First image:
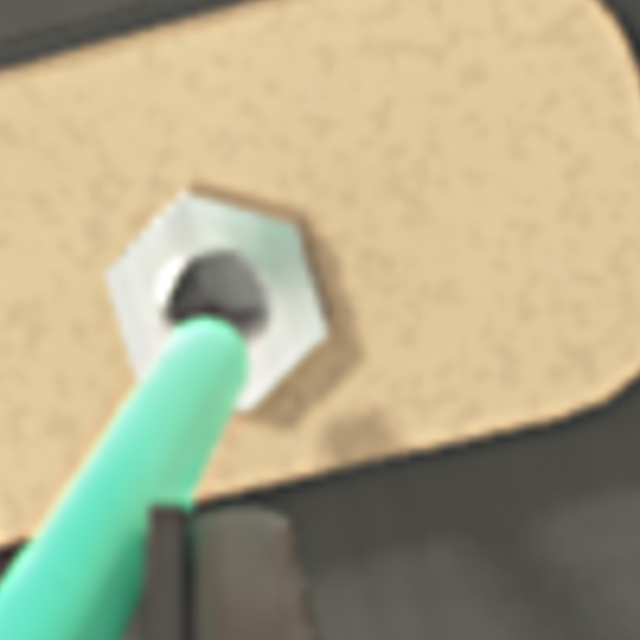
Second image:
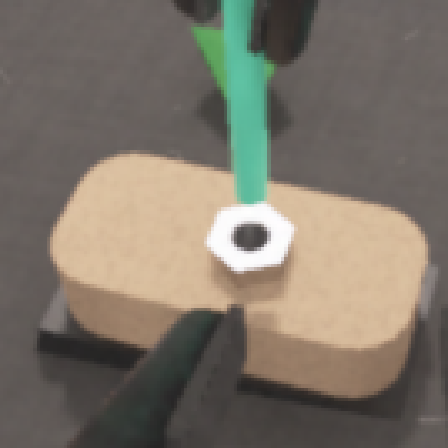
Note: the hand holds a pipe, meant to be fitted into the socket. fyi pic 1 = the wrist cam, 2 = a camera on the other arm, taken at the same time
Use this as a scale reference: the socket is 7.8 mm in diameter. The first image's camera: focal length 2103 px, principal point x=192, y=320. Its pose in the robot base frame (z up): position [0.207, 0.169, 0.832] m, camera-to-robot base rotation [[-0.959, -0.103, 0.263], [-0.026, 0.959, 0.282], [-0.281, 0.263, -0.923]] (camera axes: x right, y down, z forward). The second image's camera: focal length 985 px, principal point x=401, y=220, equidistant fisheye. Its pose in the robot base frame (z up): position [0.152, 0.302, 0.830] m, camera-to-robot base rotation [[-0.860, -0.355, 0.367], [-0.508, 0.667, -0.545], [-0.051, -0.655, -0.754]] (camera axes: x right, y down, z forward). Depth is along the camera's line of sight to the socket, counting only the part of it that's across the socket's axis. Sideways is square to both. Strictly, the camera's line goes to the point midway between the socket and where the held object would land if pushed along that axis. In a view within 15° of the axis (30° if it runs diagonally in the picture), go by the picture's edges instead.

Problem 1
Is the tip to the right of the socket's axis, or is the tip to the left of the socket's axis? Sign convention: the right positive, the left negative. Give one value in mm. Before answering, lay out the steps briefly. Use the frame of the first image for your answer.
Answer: Tip at x=207, y=365, socket at x=214, y=303
Gap along the axis ≈ 14.7 mm
Pushed straight in, it lands at x=235, y=316
Its miss has a component of 24.1 px to the right
Scale that way ≈ 13.02 px/mm
Offset = 24.1 / 13.02 = 1.9 mm
Answer: 1.9
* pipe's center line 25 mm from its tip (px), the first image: x=143, y=473
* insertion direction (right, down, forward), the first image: [0.16, -0.23, 0.96]
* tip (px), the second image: x=251, y=194
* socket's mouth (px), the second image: x=250, y=235
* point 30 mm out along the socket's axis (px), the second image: x=244, y=130
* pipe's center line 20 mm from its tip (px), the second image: x=247, y=118
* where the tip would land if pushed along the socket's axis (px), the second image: x=254, y=242
